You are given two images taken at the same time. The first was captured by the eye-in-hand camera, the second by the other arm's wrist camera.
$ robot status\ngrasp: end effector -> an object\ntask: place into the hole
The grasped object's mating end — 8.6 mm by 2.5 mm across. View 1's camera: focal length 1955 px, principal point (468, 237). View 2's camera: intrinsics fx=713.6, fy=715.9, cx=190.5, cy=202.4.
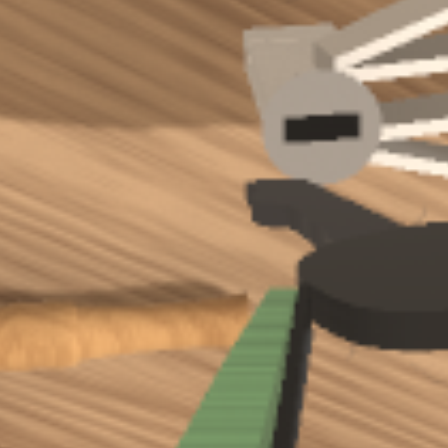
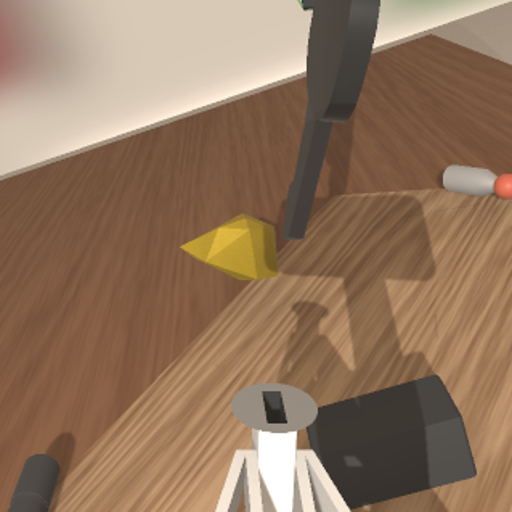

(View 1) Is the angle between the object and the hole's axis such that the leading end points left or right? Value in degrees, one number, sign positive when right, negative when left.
-21

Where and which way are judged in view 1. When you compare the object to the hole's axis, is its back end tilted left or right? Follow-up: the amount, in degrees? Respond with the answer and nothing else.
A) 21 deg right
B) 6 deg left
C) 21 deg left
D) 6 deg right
A
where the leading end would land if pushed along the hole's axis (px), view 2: (284, 373)
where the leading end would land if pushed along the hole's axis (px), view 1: (233, 110)
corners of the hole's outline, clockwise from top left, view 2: (261, 391), (280, 391), (287, 423), (267, 423)
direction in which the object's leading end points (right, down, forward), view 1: [-0.52, -0.24, 0.82]
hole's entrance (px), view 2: (274, 406)
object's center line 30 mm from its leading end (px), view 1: (396, 261)
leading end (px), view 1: (256, 191)

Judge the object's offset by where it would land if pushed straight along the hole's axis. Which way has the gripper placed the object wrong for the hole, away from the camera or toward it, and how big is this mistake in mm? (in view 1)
Toward the camera, 5.7 mm.

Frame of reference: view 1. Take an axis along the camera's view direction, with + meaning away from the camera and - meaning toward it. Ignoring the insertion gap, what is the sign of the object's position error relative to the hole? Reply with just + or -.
-
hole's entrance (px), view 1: (322, 127)
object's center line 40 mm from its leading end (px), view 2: (342, 13)
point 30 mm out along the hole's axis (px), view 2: (281, 240)
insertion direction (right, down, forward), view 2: [0.00, 0.95, 0.31]
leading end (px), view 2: (290, 234)
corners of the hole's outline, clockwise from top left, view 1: (282, 117), (360, 111), (361, 137), (284, 143)
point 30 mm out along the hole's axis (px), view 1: (360, 219)
